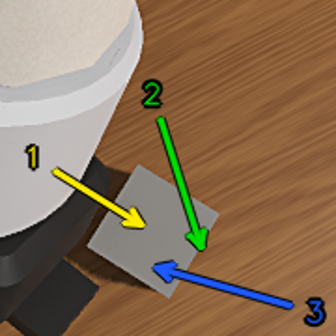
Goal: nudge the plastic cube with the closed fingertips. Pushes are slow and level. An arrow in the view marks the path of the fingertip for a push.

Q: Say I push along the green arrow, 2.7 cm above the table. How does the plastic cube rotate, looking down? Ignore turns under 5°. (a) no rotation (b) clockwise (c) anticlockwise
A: b
